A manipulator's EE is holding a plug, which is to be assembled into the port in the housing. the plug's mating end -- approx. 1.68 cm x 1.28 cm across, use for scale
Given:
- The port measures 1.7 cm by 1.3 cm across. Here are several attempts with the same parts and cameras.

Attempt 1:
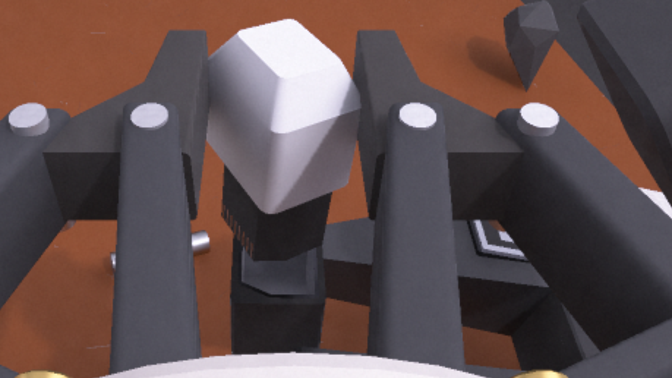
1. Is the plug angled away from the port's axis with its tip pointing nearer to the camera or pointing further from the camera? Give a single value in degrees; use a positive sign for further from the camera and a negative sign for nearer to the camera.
-3

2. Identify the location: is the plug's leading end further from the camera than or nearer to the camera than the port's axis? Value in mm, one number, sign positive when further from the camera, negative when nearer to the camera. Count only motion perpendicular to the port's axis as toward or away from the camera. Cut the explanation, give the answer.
2
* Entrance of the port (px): (277, 254)
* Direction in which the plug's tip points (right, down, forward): [-0.09, 0.80, 0.59]

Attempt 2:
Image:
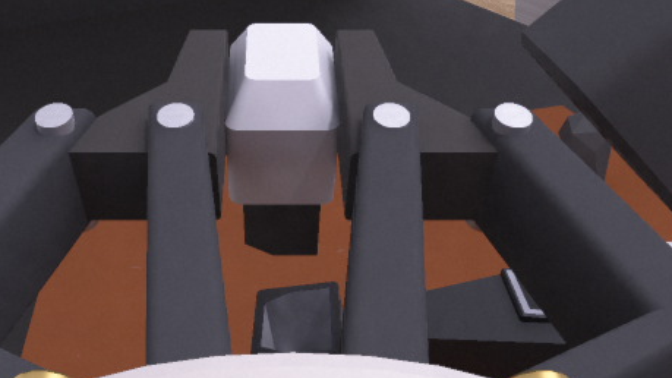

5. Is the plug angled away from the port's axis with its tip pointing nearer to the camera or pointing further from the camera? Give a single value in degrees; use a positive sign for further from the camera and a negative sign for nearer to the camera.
19

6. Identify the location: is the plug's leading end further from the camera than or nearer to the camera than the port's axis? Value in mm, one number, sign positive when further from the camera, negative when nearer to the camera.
4
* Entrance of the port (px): (296, 320)
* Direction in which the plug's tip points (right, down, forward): [0.00, 0.76, 0.65]

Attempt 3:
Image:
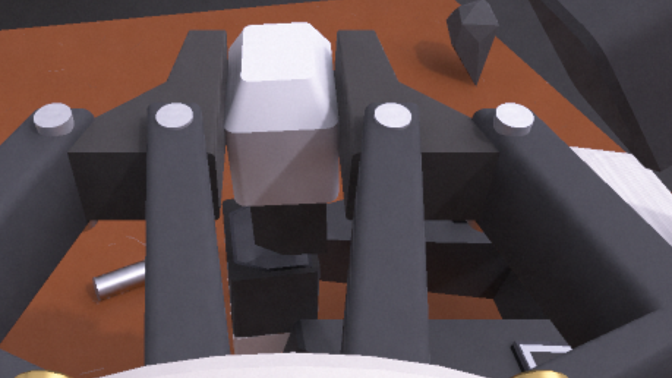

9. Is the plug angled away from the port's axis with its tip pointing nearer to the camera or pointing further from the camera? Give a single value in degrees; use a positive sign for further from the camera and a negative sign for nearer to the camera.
5

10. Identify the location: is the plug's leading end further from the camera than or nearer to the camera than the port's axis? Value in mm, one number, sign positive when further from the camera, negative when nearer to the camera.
-2
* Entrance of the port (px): (268, 233)
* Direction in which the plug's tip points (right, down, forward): [0.06, 0.76, 0.65]
